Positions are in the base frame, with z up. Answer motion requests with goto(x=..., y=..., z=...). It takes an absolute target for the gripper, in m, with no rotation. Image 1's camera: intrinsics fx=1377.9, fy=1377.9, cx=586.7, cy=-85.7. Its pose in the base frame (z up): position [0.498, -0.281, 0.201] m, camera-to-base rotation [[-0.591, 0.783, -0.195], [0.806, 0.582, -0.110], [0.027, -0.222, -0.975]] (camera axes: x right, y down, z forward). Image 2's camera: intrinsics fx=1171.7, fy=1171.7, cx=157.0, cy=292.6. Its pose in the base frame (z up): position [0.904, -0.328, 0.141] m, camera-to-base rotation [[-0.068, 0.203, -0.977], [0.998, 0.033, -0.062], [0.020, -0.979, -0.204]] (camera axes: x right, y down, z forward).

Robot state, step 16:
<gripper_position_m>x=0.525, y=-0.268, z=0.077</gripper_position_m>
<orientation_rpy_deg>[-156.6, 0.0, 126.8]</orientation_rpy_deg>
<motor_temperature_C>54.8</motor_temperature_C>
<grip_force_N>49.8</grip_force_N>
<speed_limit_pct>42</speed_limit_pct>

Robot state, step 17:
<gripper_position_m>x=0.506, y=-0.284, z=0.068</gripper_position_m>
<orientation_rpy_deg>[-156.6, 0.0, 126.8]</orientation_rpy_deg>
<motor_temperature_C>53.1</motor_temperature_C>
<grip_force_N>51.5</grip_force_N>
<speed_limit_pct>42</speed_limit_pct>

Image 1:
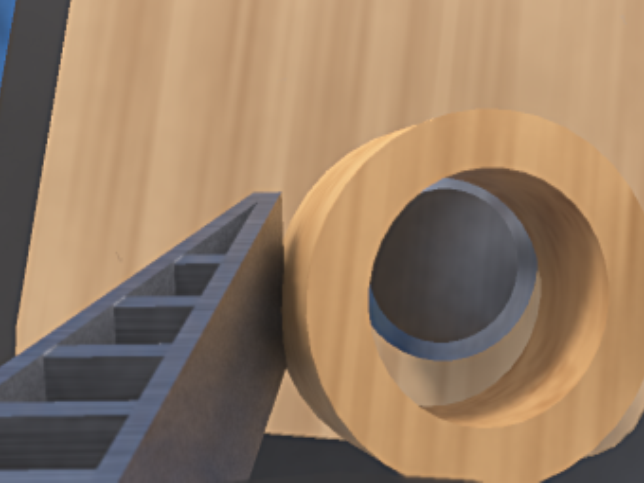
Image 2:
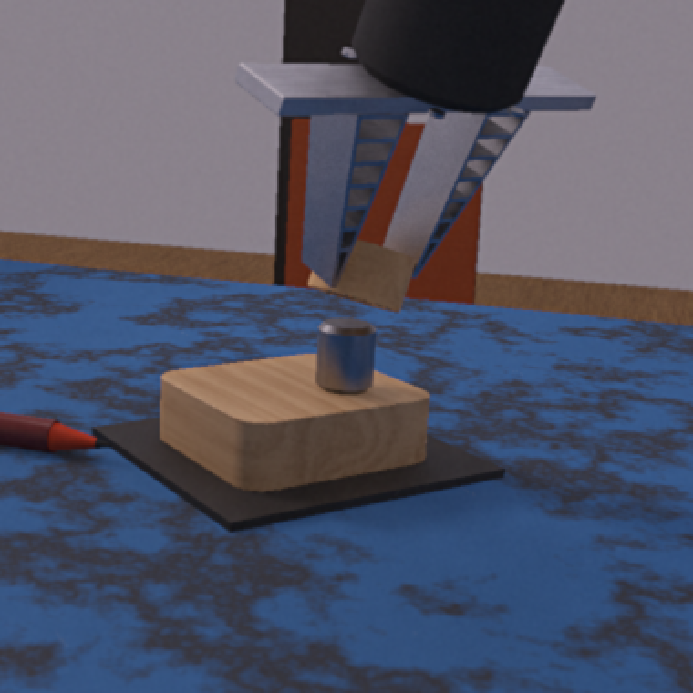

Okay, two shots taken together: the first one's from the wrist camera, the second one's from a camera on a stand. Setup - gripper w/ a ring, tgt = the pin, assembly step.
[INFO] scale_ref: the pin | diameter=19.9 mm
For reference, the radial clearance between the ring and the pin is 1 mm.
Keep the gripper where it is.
goto(x=0.506, y=-0.284, z=0.068)
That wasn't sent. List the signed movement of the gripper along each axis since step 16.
x=-0.019, y=-0.016, z=-0.009
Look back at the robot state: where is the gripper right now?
x=0.506, y=-0.284, z=0.068
